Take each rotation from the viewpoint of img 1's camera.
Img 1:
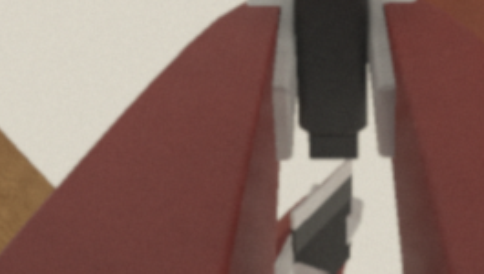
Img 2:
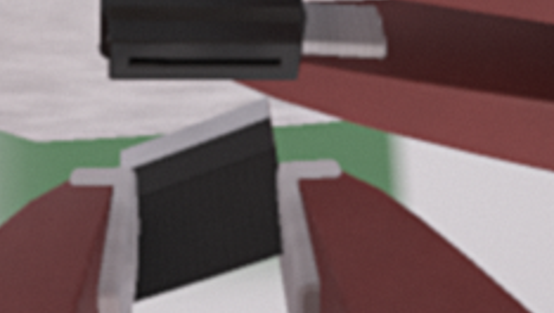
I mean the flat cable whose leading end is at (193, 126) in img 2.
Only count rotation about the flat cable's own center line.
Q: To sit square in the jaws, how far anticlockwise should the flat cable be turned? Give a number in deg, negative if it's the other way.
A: 23
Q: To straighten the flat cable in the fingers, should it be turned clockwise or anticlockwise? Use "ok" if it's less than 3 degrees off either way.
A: anticlockwise
